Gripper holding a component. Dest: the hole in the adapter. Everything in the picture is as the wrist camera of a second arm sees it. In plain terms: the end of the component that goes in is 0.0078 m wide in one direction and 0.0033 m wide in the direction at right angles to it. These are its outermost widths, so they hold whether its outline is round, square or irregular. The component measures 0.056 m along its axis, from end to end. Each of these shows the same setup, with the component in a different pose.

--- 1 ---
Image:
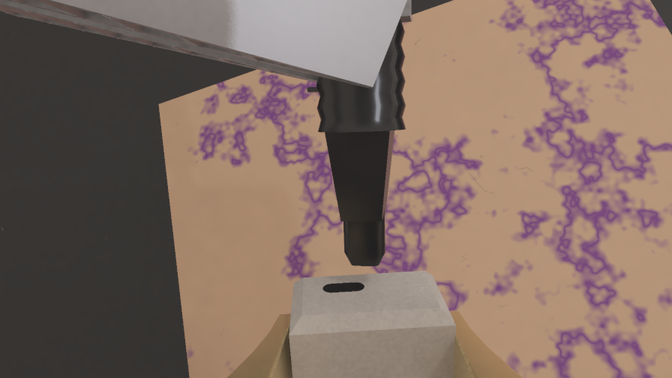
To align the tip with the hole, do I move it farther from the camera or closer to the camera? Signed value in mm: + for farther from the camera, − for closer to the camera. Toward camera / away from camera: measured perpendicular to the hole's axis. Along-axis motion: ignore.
0
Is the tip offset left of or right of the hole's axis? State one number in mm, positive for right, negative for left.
+4
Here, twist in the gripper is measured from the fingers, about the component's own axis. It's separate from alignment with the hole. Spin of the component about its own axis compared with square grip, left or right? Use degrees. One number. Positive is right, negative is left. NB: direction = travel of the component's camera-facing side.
-13
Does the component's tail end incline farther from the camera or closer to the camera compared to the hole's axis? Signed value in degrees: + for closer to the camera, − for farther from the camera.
-9
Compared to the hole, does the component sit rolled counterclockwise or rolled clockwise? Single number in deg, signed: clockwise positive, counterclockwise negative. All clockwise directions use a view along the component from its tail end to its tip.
+13
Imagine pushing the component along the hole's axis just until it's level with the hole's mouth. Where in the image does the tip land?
[365, 285]

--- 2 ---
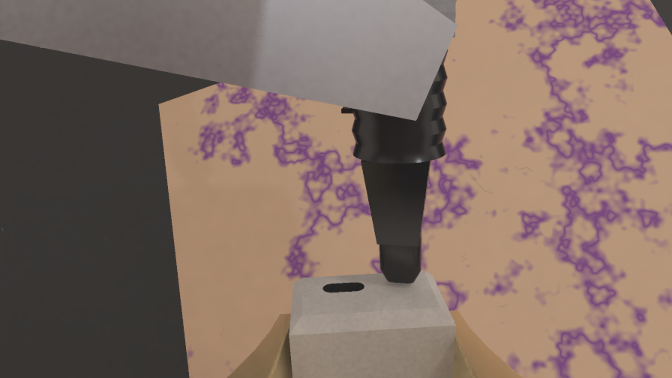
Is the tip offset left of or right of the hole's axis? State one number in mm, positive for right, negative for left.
+11
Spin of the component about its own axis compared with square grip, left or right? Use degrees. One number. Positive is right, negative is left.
-16
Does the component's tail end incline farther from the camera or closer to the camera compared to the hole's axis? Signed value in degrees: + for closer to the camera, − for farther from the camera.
+2
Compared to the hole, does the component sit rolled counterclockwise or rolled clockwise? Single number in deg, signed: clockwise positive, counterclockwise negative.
+16
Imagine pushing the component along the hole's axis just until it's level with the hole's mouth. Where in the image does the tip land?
[400, 285]

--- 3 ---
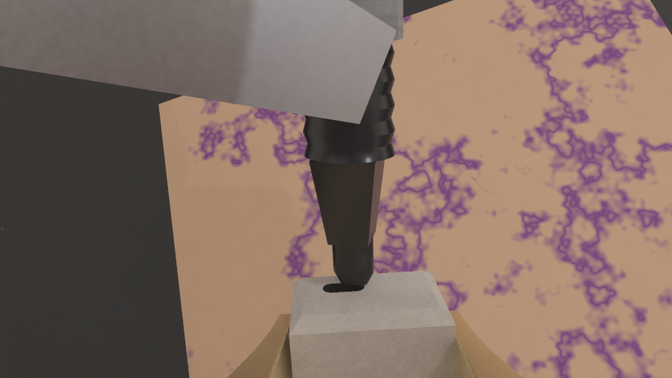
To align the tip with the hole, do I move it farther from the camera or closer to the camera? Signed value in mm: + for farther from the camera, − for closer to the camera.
0
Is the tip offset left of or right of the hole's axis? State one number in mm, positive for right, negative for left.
+2
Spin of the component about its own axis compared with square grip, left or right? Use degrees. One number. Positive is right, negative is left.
-17
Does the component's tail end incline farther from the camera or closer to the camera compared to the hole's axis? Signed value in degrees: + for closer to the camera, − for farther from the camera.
0
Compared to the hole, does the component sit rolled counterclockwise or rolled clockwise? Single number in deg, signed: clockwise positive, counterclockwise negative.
+17
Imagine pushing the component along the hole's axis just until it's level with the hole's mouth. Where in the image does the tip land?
[354, 286]

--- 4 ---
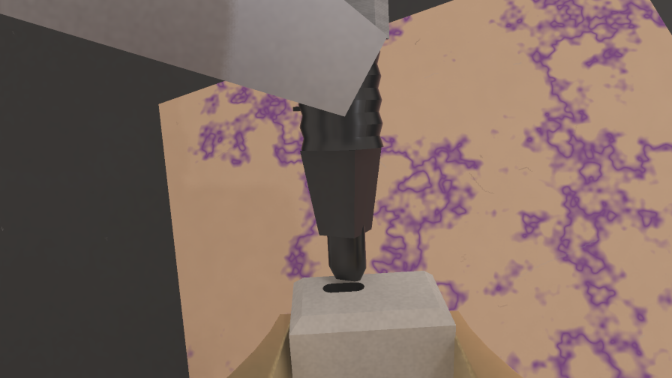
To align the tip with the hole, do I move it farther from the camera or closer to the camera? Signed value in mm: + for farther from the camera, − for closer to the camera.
-1
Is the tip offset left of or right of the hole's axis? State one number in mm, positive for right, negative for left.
+1
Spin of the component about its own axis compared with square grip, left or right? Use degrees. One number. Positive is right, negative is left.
-31
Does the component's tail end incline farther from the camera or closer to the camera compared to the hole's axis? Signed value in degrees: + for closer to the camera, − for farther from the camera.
-10
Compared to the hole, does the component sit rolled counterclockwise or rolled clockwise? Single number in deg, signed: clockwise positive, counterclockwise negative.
+31
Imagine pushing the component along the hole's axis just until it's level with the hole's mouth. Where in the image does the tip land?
[348, 284]

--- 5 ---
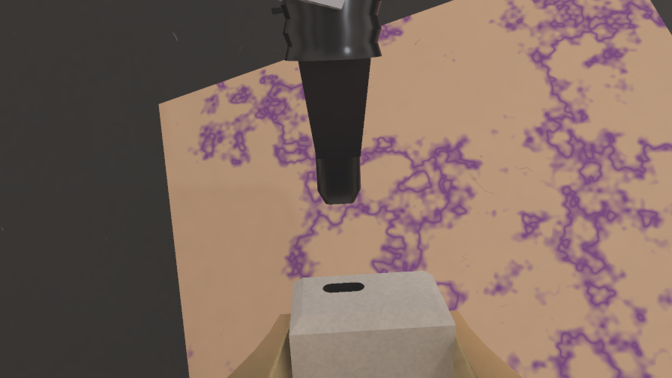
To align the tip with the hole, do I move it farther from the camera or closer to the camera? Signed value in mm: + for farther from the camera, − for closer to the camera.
0
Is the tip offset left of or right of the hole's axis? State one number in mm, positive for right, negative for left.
0
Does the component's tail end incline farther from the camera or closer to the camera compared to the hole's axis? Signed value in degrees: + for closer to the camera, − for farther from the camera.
0
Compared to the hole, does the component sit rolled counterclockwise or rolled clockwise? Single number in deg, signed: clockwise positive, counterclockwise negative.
0
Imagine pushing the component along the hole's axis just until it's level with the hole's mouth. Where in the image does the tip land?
[343, 287]
